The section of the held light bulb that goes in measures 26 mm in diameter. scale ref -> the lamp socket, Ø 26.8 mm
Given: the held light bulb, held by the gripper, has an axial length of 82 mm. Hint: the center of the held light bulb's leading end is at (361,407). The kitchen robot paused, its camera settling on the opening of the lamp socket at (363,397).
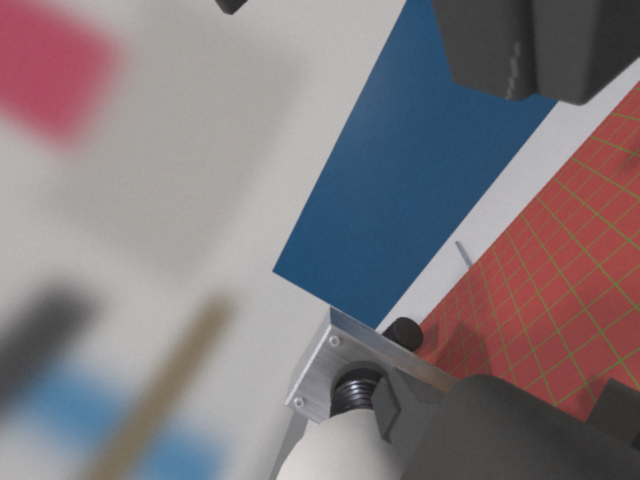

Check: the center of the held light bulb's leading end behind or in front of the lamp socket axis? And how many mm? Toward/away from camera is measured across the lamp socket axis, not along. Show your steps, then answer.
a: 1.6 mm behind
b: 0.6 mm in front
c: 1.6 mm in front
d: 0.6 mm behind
Leading end at (361,407), lamp socket at (363,397)
Gap along the axis ≈ 10.7 mm
Pushed straight in, it lands at (359,394)
Its miss has a component of 3.6 px toward the viewer
Scale that way ≈ 2.23 px/mm
Offset = 3.6 / 2.23 = 1.6 mm
Answer: c

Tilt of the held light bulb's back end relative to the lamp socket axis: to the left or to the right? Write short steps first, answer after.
Leading end at (361,407)
30 mm back along its center line: (364,454)
If it were straight, that would be at (370,453)
The difference has a component of 6.0 px to the left
At about 3.06 px/mm, that's 6.0 / 3.06 = 2.0 mm
Its back end leans asin(2.0 / 30) = 4° that way, so its leading end points to the right
Answer: left

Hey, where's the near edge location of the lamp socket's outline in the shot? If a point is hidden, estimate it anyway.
(357,368)

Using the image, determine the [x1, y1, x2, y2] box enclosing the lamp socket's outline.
[333, 368, 393, 427]

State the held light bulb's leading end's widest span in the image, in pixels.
58 px

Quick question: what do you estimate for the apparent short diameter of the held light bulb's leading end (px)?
55 px

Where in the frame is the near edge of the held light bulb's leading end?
(356,379)

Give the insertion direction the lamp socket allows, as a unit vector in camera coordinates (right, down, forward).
[0.03, -0.02, 1.00]

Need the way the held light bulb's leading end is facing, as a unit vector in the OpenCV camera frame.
[0.09, -0.03, 1.00]

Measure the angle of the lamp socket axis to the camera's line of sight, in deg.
26°

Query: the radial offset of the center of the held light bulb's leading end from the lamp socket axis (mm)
2.1 mm
